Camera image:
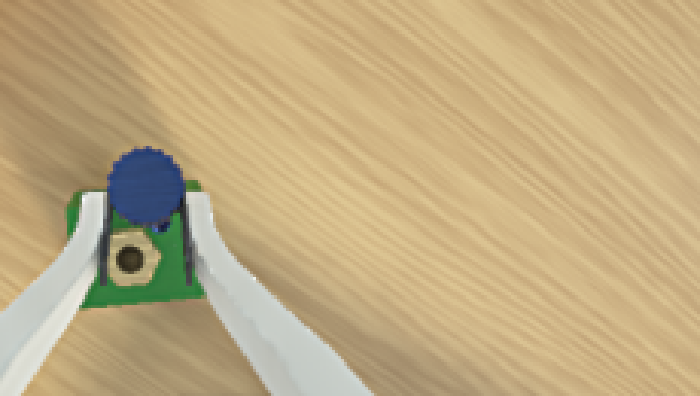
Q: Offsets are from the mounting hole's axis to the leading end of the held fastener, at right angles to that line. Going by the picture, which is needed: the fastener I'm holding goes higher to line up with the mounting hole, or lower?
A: lower

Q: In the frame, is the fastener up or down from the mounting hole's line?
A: It's up from the line in the frame.

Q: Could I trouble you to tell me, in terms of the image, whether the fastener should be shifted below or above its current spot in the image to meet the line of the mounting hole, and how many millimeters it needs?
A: Below, 9.2 mm

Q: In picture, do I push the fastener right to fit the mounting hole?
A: No

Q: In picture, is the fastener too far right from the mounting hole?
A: Yes

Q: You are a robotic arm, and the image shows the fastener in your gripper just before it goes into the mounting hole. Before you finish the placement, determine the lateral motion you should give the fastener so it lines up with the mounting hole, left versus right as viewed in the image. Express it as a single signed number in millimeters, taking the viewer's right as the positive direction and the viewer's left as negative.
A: -6.6 mm

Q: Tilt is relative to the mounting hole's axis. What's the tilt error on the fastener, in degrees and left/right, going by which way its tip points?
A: 5° right

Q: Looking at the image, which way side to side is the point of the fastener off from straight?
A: Right

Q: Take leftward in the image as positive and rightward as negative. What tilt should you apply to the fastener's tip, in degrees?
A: 5°

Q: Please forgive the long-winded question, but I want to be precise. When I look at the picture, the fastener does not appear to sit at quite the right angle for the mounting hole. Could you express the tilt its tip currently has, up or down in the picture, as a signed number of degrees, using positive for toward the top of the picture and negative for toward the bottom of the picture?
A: -18°

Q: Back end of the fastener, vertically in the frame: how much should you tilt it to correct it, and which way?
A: 18°, down

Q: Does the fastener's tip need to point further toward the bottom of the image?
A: No
